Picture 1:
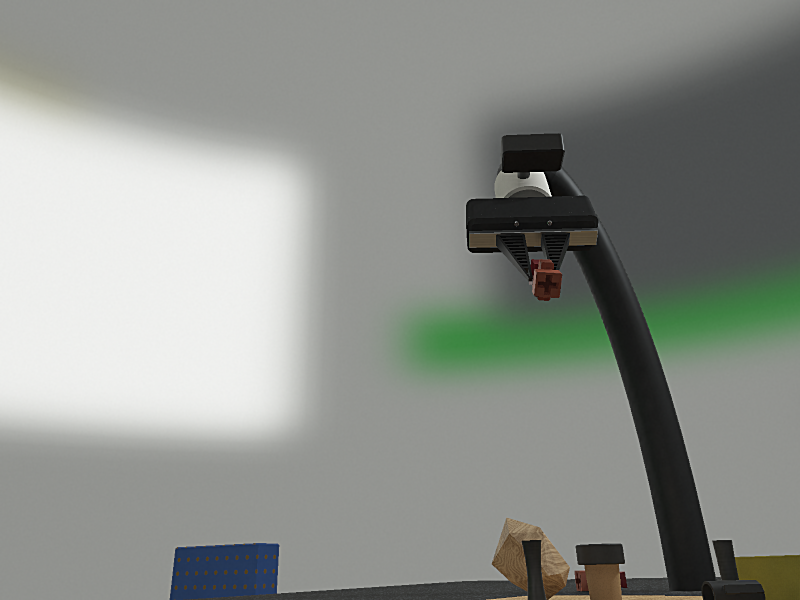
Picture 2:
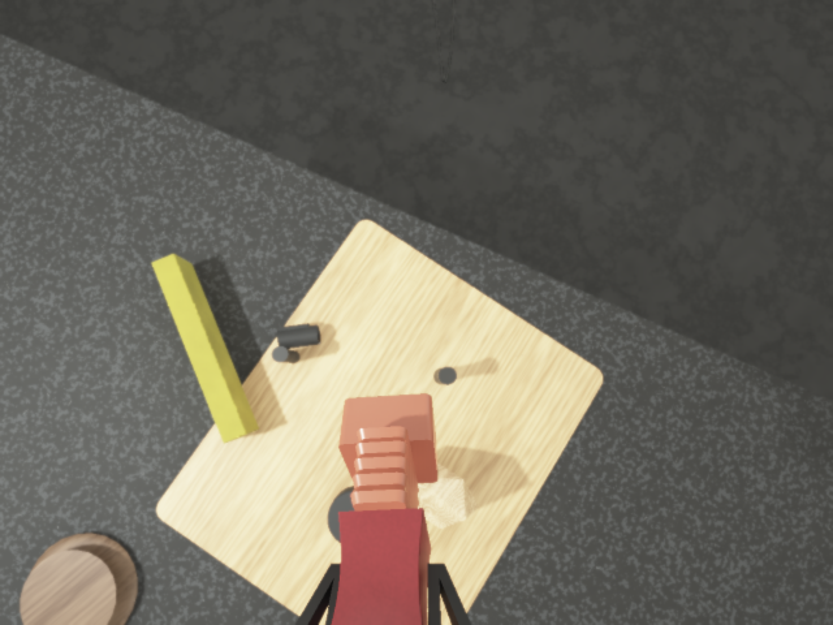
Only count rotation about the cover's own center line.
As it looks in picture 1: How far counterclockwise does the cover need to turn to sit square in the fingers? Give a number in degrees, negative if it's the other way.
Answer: 5

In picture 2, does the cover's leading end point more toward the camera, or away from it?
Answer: away
